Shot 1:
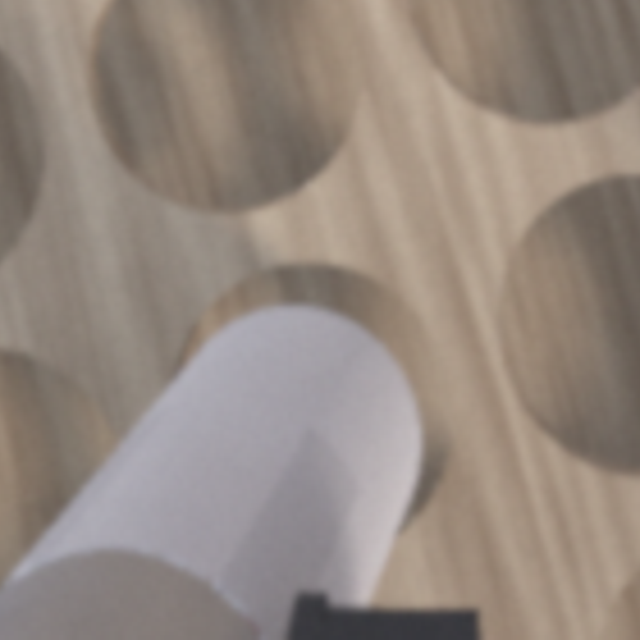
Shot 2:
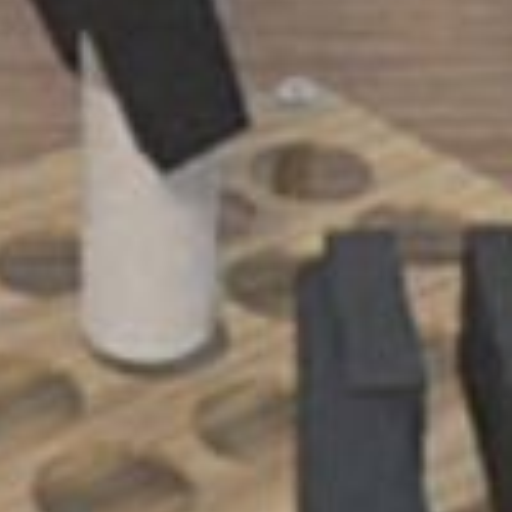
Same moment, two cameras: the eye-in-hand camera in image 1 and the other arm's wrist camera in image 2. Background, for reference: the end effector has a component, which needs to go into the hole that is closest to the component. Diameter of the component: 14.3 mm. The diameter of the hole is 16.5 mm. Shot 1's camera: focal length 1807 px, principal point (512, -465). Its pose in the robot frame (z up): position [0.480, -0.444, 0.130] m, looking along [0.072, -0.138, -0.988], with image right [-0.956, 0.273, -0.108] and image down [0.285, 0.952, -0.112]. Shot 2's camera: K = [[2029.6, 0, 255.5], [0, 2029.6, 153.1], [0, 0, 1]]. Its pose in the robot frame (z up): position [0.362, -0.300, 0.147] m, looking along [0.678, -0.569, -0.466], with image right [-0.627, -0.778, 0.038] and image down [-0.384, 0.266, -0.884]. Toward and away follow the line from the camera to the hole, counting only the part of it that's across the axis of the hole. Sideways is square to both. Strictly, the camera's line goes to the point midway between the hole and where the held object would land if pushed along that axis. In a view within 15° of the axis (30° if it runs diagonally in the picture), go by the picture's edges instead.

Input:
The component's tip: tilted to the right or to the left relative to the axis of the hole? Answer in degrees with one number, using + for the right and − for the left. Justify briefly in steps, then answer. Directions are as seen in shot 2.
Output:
Tip at (147, 327)
10 mm back along its center line: (148, 249)
If it were straight, that would be at (149, 249)
The difference has a component of 0.1 px to the left
At about 9.26 px/mm, that's 0.1 / 9.26 = 0.0 mm
Its rear end leans asin(0.0 / 10) = 0° that way
Answer: 0
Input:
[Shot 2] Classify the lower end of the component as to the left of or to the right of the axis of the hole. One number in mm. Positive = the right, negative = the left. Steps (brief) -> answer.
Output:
Tip at (147, 327), hole at (157, 337)
Gap along the axis ≈ 1.2 mm
Pushed straight in, it lands at (147, 336)
Its miss has a component of 9.5 px to the left
Scale that way ≈ 9.05 px/mm
Offset = 9.5 / 9.05 = 1.0 mm
Answer: -1.0
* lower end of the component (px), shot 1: (296, 435)
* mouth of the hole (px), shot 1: (310, 411)
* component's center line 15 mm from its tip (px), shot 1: (225, 553)
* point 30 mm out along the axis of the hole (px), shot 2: (161, 94)
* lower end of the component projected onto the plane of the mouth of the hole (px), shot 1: (301, 428)
